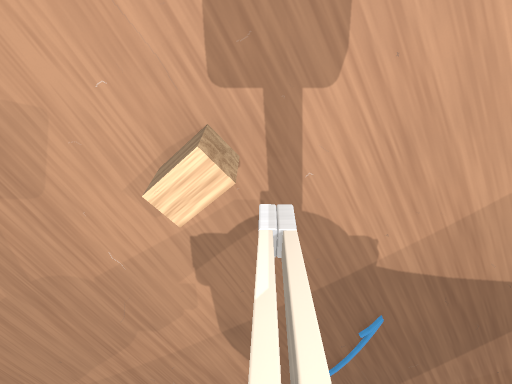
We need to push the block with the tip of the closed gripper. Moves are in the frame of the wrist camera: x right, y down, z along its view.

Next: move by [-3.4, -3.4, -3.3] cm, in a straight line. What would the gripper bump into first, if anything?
The block
